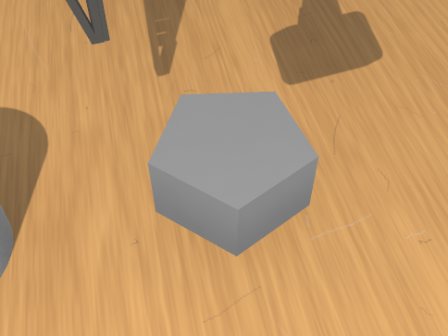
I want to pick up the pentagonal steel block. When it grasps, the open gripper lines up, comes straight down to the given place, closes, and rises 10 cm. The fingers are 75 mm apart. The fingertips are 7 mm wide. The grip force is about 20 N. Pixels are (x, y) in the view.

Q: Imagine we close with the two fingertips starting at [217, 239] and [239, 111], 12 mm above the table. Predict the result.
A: It's held firmly, and lifts cleanly.
